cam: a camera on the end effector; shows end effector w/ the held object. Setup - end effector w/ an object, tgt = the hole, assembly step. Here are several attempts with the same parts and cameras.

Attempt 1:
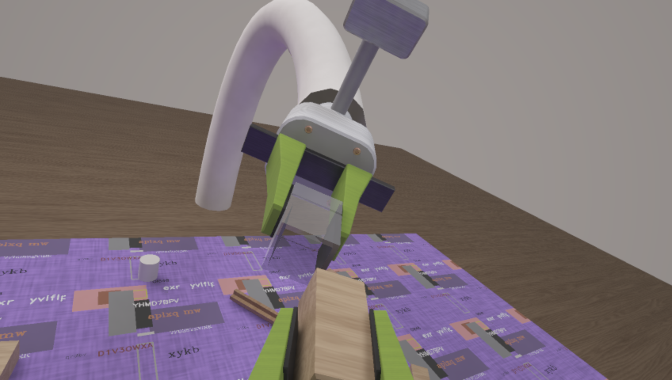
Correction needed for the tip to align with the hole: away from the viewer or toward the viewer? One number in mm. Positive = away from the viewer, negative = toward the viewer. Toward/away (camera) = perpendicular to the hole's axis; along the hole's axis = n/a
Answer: -8.0
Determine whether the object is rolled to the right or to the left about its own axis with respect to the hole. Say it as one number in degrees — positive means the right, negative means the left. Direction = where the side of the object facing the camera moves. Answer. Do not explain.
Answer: -1
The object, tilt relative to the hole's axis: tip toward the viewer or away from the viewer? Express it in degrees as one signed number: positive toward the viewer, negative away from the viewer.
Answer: 2
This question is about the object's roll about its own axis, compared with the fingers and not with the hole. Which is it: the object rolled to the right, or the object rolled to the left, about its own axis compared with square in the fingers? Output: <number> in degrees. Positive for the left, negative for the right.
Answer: -22

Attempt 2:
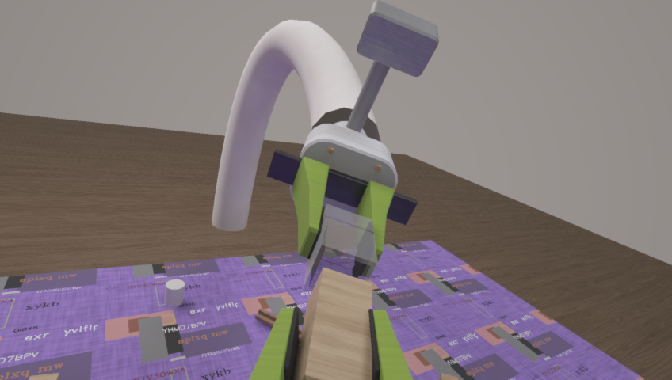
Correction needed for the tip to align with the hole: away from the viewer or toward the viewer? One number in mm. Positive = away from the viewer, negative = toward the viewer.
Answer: 2.1
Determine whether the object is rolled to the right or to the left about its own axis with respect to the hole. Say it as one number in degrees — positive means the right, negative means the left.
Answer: 0
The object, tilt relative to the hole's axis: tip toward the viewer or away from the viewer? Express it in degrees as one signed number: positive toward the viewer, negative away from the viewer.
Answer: 6
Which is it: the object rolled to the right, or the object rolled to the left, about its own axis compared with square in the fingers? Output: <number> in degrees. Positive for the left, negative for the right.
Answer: -18

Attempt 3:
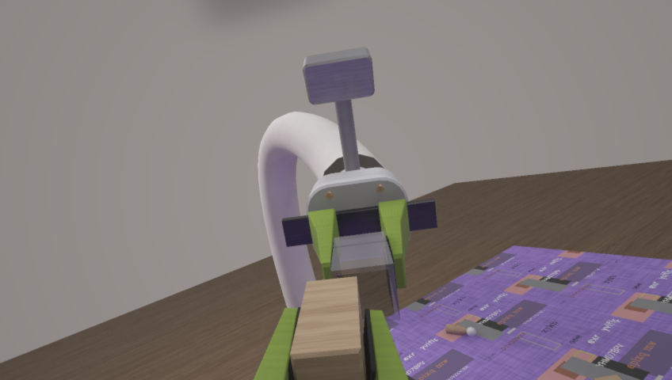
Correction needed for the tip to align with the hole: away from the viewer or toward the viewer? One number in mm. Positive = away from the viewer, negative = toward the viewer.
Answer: -1.7
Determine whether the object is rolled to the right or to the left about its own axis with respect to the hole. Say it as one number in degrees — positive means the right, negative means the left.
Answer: 1
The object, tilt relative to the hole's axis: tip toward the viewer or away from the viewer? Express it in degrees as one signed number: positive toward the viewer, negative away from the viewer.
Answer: 0
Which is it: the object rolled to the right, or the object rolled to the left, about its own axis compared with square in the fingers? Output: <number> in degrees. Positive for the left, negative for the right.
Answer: 9

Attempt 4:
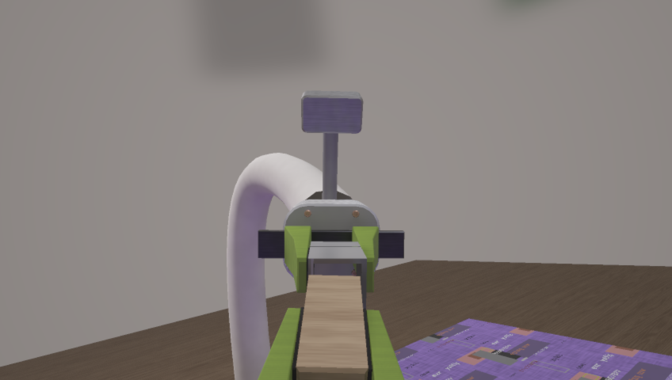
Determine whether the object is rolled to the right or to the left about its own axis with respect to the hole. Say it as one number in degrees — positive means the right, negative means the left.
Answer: 0
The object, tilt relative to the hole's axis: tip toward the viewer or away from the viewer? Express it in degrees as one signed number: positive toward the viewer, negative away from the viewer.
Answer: 19
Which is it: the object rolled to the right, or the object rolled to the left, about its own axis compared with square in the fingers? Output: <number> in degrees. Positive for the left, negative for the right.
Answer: 0

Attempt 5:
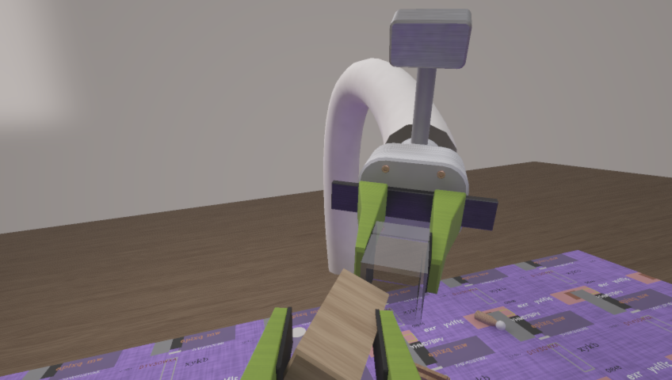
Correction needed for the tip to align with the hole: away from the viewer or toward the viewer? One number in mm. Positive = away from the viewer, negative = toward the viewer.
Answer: -5.4
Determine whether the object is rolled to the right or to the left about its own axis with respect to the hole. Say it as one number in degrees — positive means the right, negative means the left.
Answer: 21
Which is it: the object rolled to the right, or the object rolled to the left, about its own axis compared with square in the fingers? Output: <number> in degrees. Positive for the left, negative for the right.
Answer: -21

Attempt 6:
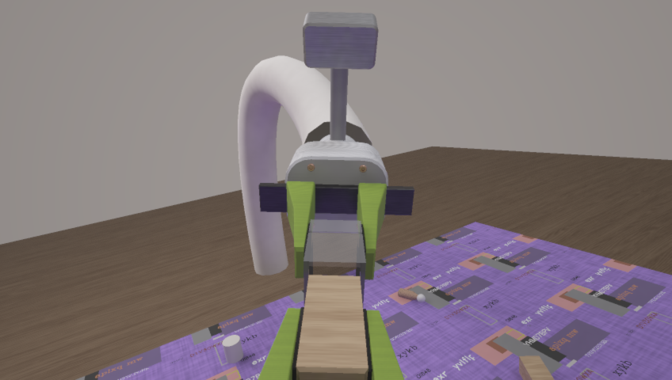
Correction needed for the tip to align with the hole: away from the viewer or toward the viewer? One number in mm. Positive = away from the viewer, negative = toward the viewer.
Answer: 0.0
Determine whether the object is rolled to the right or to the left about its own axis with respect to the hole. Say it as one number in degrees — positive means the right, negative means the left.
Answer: 0
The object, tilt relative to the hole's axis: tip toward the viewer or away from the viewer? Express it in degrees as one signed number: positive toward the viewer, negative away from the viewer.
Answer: 0
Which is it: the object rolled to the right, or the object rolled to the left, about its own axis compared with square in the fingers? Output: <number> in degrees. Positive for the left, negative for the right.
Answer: 0

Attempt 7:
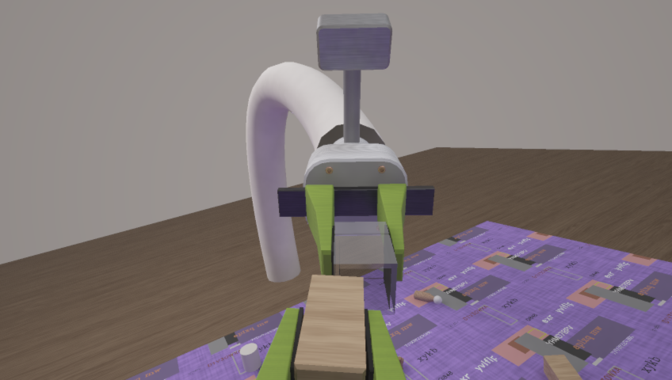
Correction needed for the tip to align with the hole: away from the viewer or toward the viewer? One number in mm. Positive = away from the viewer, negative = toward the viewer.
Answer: -0.5
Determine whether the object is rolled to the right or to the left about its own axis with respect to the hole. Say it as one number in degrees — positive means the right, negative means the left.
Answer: 2
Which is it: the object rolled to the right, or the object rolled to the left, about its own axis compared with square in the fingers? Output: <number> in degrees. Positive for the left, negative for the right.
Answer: 0
